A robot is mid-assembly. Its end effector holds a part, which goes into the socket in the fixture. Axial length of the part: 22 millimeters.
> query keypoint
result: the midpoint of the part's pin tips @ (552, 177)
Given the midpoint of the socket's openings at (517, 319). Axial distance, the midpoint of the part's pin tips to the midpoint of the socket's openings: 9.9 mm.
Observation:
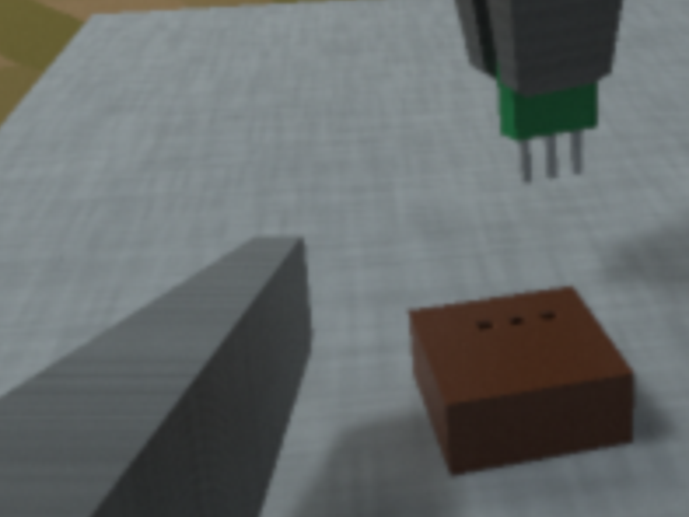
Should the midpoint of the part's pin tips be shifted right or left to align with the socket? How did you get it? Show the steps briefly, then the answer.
Bottom at (552, 177), socket at (517, 319)
Gap along the axis ≈ 9.9 mm
Pushed straight in, it lands at (552, 228)
Its miss has a component of 37.3 px right
Scale that way ≈ 5.96 px/mm
Offset = 37.3 / 5.96 = 6.3 mm
Final answer: left

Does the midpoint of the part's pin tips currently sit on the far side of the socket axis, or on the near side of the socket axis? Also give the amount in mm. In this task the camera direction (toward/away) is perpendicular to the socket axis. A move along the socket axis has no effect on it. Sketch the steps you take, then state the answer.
Bottom at (552, 177), socket at (517, 319)
Gap along the axis ≈ 9.9 mm
Pushed straight in, it lands at (552, 228)
Its miss has a component of 89.8 px to the far side
Scale that way ≈ 2.61 px/mm
Offset = 89.8 / 2.61 = 34.4 mm
Final answer: 34.4 mm to the far side

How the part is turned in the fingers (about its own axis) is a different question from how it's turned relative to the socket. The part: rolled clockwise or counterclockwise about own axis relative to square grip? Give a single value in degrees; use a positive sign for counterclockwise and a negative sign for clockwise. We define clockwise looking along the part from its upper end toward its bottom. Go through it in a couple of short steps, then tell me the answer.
Across its bottom, its midline runs from (522, 183) to (580, 172)
Square in the fingers, that would run from (522, 183) to (580, 172)
So it's rolled about 0°
Final answer: 0

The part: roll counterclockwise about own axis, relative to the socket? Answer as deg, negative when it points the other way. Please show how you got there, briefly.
Across its bottom, its midline runs from (522, 183) to (580, 172)
Matched to the socket, that would run from (520, 181) to (583, 173)
So it's rolled about 11° counterclockwise
Final answer: +11

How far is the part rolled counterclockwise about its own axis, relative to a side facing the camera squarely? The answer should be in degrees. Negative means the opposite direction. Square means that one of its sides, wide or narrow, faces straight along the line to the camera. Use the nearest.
+27
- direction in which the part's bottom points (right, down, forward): [0.05, 0.93, 0.36]
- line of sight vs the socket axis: 62°
